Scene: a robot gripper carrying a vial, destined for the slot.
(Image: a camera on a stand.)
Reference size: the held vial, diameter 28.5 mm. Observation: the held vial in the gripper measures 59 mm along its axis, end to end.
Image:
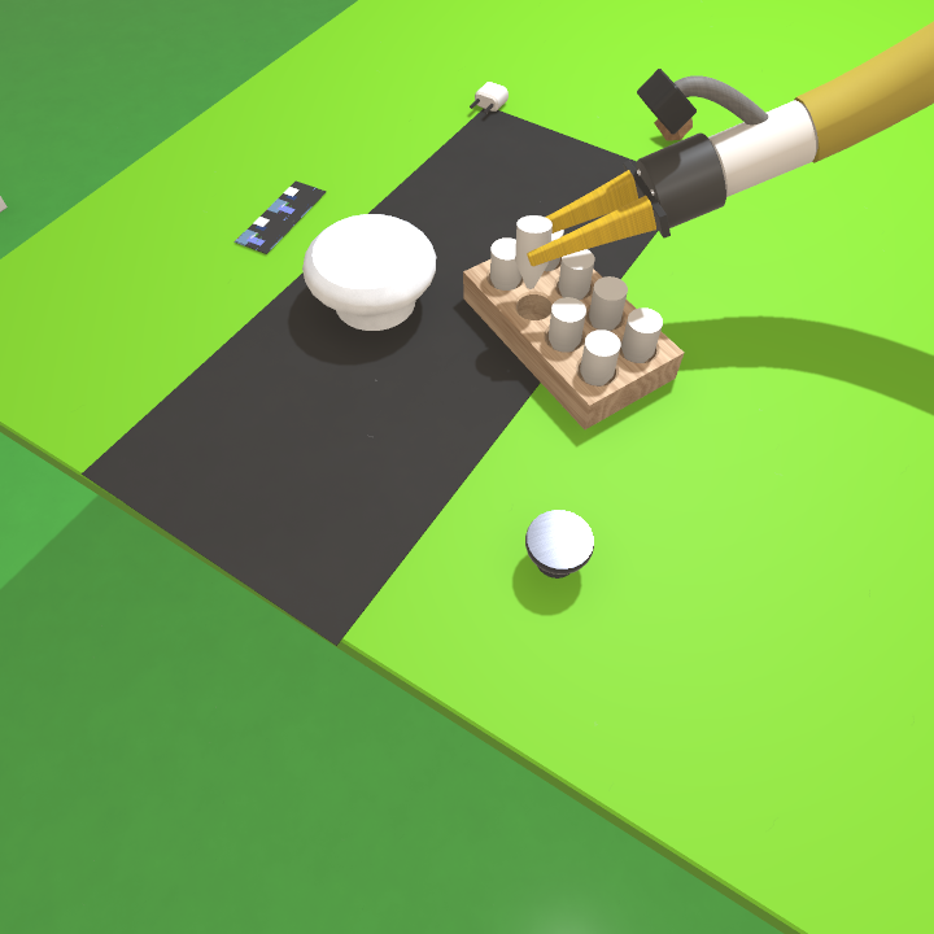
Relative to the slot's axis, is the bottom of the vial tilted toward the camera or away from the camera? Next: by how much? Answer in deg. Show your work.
If it were straight, the vial would be seen about 47° from end-on
It's seen about 57° from end-on
Its tail end leans 57 - 47 = 10° away from the camera, so its bottom points toward the camera
=> 10° toward

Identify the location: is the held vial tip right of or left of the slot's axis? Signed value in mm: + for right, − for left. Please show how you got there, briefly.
Bottom at [530, 286], slot at [534, 305]
Gap along the axis ≈ 23.7 mm
Pushed straight in, it lands at [528, 306]
Its miss has a component of 5.7 px left
Scale that way ≈ 1.13 px/mm
Offset = 5.7 / 1.13 = 5.0 mm
=> -5.0

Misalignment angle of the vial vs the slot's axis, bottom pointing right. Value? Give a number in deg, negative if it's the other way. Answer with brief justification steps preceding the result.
Bottom at [530, 286]
50 mm back along its center line: [533, 233]
If it were straight, that would be at [534, 240]
The difference has a component of 0.9 px left
At about 1.24 px/mm, that's 0.9 / 1.24 = 0.7 mm
Its tail end leans asin(0.7 / 50) = 1° that way, so its bottom points right
=> 1

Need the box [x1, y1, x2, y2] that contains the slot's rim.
[516, 292, 552, 318]

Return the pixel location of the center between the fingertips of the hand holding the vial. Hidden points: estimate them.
[524, 248]

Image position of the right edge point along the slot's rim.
[552, 306]

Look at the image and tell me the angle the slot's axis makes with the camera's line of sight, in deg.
45

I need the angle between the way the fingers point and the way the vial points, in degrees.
69

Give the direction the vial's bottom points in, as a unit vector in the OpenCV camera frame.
[0.00, 0.69, 0.72]
